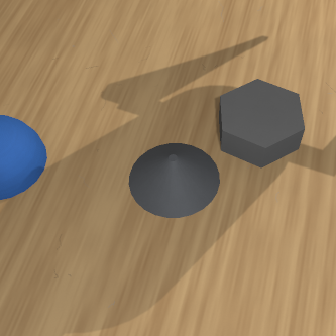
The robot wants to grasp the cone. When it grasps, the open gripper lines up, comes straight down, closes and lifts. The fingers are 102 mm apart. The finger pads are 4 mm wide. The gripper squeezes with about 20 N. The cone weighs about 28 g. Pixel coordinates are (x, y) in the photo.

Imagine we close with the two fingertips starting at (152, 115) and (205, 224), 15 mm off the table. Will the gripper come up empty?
Yes.
